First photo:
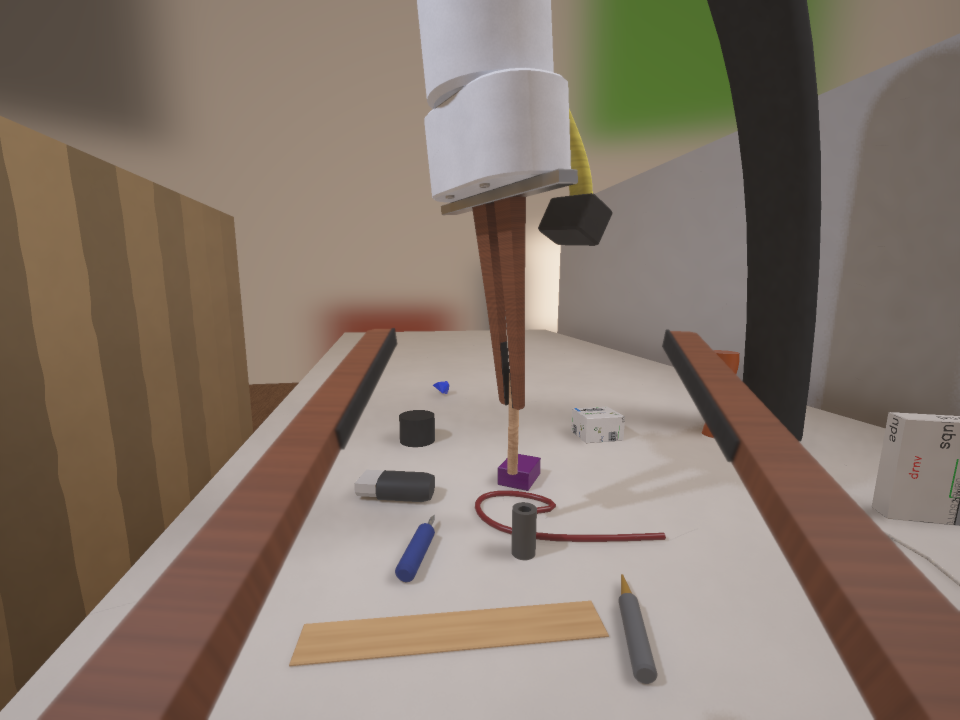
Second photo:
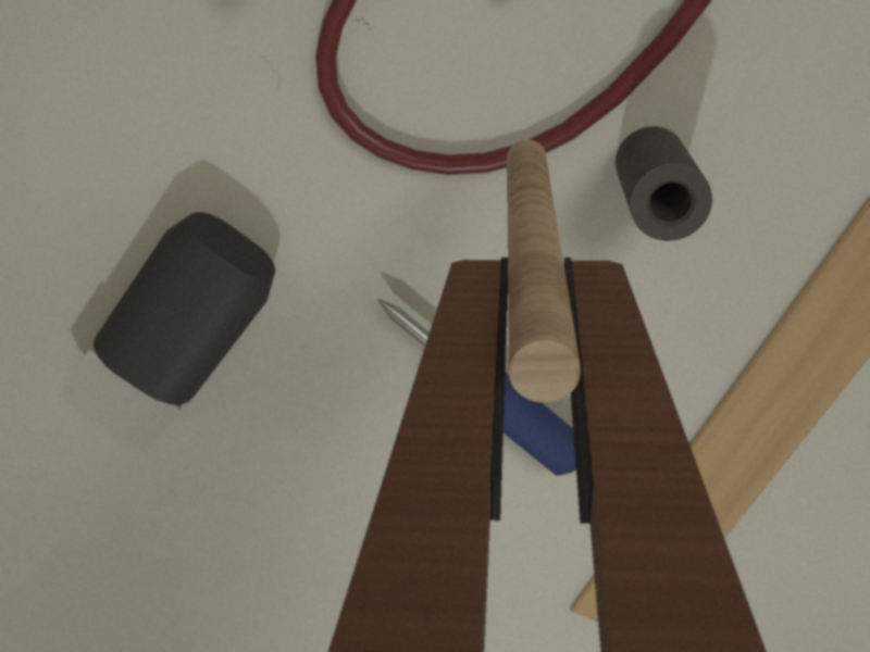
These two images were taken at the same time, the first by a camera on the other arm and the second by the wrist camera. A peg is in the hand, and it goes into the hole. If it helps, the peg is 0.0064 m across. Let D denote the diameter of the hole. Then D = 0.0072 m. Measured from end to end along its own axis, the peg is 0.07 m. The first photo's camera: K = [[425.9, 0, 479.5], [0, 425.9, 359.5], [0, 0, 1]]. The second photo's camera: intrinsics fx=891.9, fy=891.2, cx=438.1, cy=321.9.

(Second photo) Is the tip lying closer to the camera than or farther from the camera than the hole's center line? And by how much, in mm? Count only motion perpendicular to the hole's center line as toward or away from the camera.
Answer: closer, 17 mm

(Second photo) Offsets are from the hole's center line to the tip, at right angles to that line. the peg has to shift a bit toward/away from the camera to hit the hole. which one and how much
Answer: away, 17 mm

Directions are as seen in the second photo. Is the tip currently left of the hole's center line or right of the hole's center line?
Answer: left

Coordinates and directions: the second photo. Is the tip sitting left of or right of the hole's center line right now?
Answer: left

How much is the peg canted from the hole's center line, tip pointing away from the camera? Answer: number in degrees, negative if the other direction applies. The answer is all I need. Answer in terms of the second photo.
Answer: -1
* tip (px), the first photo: (512, 472)
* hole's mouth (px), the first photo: (524, 508)
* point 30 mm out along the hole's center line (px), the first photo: (525, 458)
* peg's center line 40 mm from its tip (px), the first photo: (513, 411)
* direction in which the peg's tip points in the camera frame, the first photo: [-0.01, 0.98, 0.20]
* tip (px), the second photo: (526, 159)
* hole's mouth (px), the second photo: (671, 203)
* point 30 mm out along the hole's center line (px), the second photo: (702, 267)
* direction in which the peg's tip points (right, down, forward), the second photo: [0.07, -0.44, 0.90]
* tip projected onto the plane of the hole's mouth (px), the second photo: (526, 144)
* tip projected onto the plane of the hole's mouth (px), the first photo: (512, 486)
